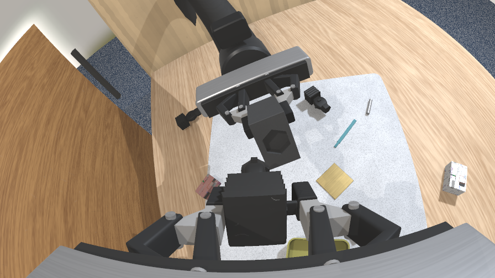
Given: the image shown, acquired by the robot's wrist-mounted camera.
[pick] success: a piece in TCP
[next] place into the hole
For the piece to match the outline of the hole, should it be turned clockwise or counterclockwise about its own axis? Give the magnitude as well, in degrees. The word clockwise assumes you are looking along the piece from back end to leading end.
Counterclockwise, 19°
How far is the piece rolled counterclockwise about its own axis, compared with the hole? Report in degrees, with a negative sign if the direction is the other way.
-19
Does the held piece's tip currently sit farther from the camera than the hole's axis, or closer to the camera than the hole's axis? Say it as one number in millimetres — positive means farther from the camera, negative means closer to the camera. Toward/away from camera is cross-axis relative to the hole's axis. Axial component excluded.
7
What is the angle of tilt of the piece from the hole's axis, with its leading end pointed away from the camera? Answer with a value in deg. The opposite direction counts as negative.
12
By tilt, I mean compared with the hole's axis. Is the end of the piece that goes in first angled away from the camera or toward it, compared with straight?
away
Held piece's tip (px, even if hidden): (255, 171)
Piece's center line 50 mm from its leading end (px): (255, 208)
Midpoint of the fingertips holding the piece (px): (261, 195)
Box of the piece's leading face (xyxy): [242, 158, 268, 183]
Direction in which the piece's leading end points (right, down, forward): [0.01, -0.20, 0.98]
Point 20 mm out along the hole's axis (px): (280, 154)
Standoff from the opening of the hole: 22 mm
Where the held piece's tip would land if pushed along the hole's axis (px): (253, 155)
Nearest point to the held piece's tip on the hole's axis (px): (281, 156)
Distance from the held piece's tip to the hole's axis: 20 mm
